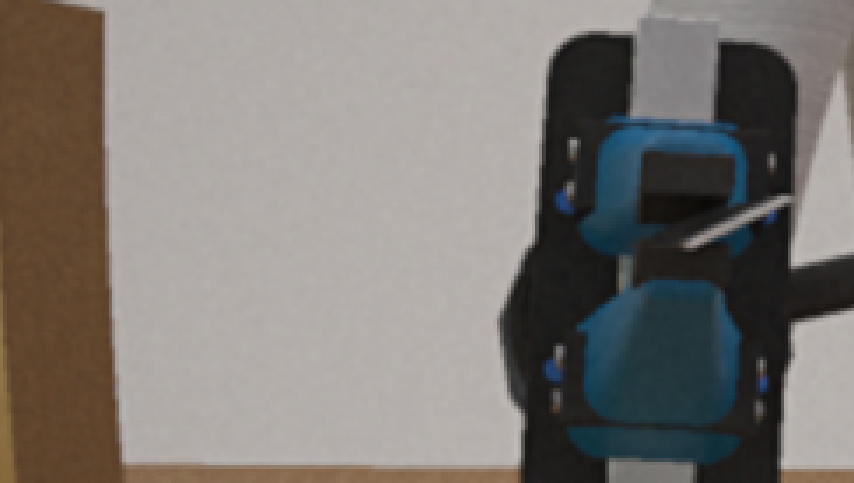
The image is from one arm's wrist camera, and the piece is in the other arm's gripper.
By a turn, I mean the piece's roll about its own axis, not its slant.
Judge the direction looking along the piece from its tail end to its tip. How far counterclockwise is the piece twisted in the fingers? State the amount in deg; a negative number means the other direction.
-30
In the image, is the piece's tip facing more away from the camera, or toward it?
Toward
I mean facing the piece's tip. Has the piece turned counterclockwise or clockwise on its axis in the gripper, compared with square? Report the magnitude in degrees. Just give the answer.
Counterclockwise, 30°
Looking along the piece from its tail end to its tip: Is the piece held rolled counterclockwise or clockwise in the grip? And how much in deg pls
Clockwise, 30°
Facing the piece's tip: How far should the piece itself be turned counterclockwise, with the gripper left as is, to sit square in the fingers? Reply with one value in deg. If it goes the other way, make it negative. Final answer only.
-30
